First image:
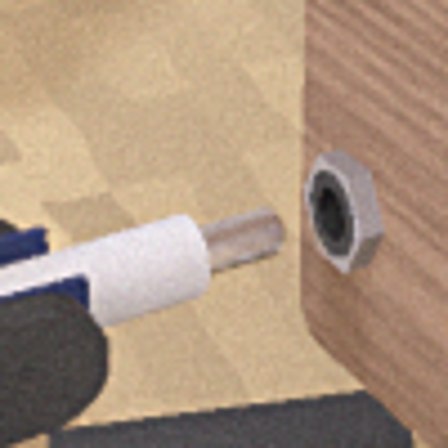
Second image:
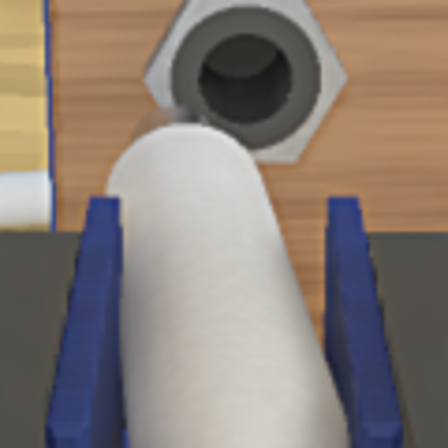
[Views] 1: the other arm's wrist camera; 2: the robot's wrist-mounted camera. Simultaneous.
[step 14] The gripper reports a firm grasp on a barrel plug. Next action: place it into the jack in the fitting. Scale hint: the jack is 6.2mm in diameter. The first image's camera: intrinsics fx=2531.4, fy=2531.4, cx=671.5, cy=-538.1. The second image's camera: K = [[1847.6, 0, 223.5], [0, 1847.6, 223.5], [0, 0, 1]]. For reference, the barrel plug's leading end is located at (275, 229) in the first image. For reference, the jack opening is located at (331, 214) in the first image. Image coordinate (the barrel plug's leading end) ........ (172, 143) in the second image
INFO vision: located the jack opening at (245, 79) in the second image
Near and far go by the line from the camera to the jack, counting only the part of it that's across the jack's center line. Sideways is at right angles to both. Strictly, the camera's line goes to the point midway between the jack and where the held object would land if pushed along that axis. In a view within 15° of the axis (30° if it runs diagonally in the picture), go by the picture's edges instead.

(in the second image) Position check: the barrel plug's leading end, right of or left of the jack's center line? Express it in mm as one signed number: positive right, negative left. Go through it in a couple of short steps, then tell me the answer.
Tip at (172, 143), jack at (245, 79)
Gap along the axis ≈ 4.4 mm
Pushed straight in, it lands at (171, 122)
Its miss has a component of 78.8 px left
Scale that way ≈ 15.35 px/mm
Offset = 78.8 / 15.35 = 5.1 mm
Final answer: -5.1
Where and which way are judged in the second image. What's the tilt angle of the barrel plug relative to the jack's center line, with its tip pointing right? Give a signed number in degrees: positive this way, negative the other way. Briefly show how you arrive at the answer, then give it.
Tip at (172, 143)
30 mm back along its center line: (213, 329)
If it were straight, that would be at (180, 340)
The difference has a component of 33.9 px right
At about 20.86 px/mm, that's 33.9 / 20.86 = 1.6 mm
Its rear end leans asin(1.6 / 30) = 3° that way, so its tip points left
Final answer: -3
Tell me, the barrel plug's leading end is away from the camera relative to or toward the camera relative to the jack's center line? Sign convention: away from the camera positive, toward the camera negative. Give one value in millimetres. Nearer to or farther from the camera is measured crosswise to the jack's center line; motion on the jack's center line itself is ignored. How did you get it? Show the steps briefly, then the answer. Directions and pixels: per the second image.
The second image: tip at (172, 143), jack at (245, 79)
The first image: tip at (275, 229), jack at (331, 214)
Let g be the gap along the axis, d the offset away from the second image's camera, and s the offset to the right in the second image
s ≈ -5.1 mm
In the second image it looks 3.1 mm out along the axis: 0.29 g + 0.96 d + 0.07 s = 3.1
In the first image it looks 6.5 mm out along the axis: 0.9 g + 0.19 d - 0.4 s = 6.5
Solving: g = 4.5 mm, d = 2.2 mm
Final answer: 2.2
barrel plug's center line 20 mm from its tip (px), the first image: (114, 279)
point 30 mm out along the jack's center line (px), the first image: (81, 287)
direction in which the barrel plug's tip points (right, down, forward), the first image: [0.76, -0.08, 0.64]
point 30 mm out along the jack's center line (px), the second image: (276, 249)
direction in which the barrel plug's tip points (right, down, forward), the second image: [-0.09, -0.34, 0.94]
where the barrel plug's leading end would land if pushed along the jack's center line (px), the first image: (310, 219)
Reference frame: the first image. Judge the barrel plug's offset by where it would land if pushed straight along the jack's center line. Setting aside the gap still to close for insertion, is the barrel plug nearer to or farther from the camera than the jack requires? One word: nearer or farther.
farther
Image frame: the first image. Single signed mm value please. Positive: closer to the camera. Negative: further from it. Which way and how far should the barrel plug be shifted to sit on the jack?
5.6
